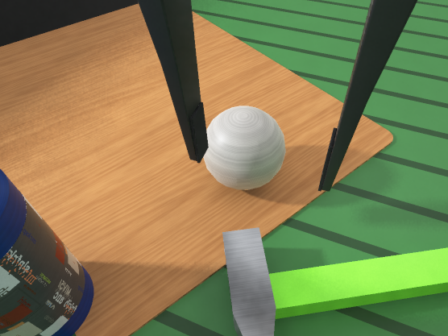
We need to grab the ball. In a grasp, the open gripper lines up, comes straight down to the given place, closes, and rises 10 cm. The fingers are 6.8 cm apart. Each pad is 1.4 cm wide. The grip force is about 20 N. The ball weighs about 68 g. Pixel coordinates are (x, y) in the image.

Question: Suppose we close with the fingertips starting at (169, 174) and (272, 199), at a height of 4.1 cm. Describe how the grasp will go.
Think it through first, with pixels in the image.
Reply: Way in: clear.
Between the pads: nothing. They close 1.3 cm to the side of it.
Answer: The fingers miss it, and close on air.
